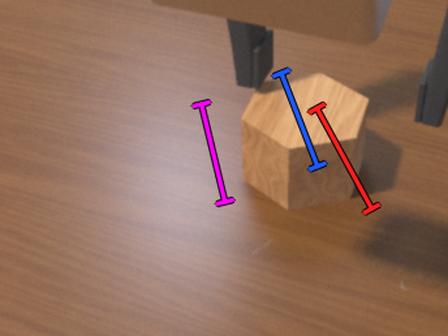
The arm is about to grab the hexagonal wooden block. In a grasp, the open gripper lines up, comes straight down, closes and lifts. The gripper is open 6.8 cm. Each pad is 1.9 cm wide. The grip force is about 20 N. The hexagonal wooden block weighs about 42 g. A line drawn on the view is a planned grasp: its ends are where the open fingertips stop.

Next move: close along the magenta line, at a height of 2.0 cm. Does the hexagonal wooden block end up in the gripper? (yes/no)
no
